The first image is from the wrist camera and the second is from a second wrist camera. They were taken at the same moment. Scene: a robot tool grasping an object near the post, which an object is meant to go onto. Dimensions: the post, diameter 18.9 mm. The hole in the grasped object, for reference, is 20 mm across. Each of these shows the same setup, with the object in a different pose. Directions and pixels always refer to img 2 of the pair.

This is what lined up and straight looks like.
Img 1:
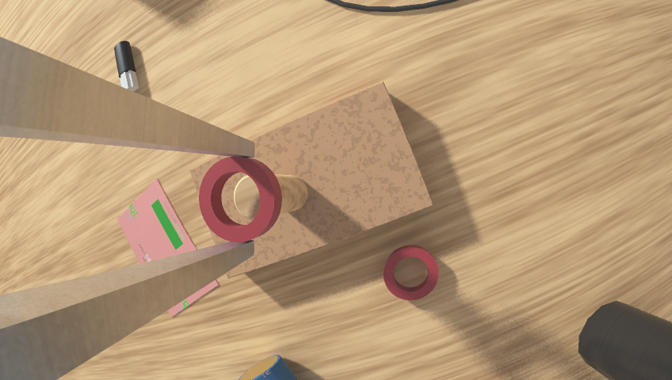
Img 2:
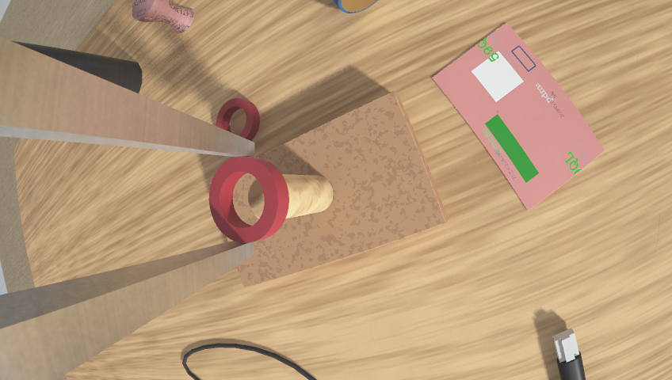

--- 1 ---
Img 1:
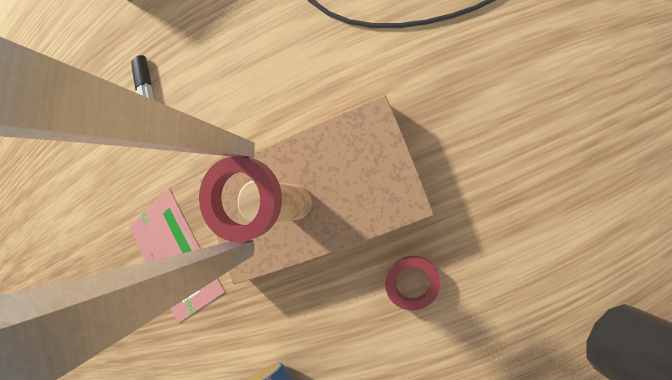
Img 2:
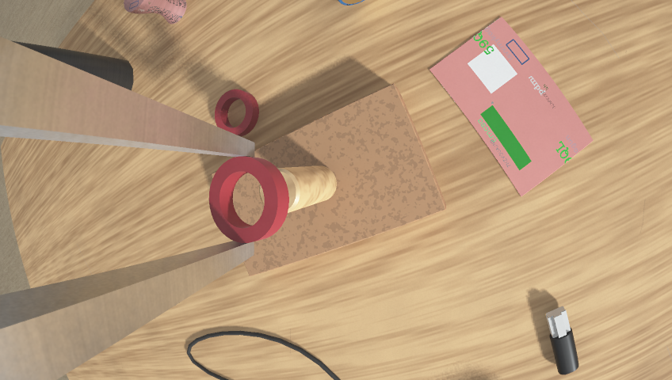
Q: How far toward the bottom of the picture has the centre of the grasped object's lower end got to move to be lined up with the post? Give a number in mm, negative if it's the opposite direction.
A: -0.9
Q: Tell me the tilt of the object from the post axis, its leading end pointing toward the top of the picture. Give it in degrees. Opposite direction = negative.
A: -4
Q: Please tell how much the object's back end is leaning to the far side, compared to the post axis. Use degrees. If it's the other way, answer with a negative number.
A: 2
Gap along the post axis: 14.4 mm

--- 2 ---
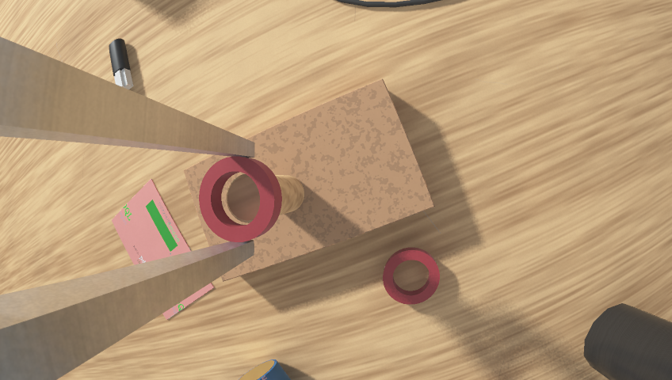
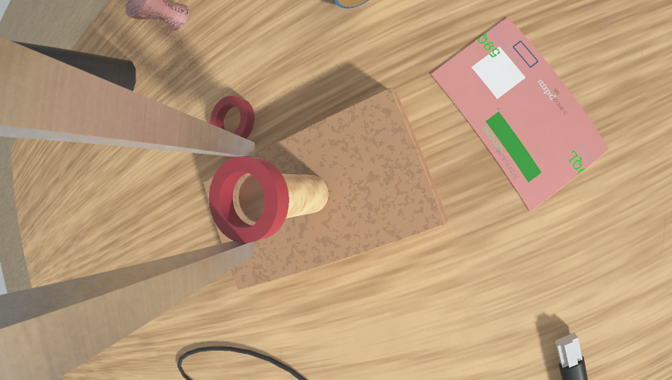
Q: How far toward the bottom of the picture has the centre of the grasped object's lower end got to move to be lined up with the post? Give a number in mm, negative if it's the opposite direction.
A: -0.2
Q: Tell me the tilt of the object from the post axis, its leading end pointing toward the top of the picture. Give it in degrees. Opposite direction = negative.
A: 0
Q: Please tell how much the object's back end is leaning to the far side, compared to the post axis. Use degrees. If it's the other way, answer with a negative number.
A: 0
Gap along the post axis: 1.8 mm

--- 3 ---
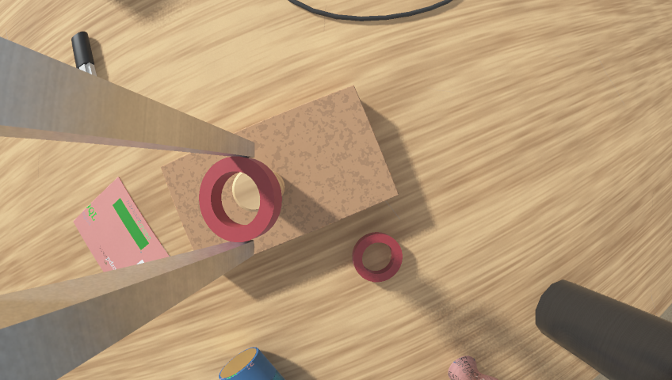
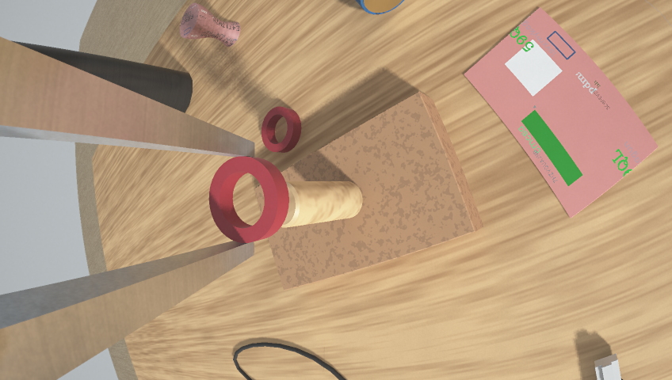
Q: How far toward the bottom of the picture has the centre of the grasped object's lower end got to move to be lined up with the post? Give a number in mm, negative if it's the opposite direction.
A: 2.8
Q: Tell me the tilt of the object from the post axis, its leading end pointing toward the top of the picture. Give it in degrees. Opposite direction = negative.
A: 1
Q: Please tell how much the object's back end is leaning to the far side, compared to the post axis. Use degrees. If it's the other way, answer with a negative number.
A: -15
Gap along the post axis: 14.9 mm

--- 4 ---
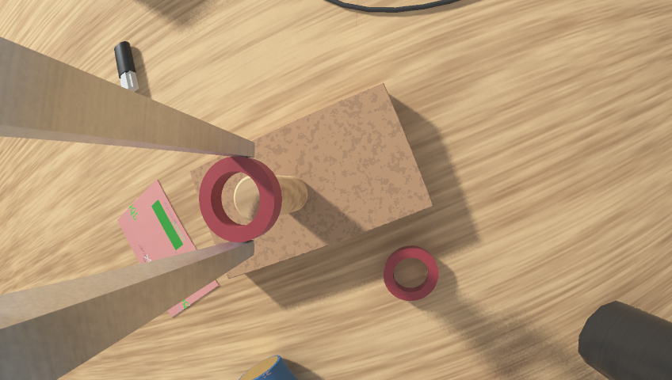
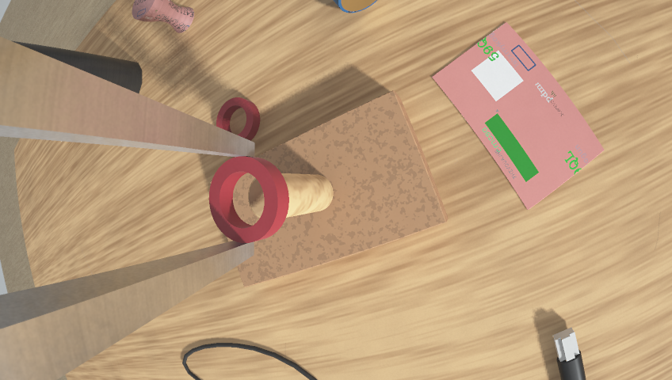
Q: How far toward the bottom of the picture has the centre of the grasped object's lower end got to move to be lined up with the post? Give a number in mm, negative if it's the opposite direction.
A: -0.4
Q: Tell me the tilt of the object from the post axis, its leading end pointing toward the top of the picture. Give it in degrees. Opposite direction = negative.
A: 0
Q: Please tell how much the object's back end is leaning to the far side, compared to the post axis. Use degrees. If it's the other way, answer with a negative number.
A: 0
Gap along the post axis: 8.2 mm
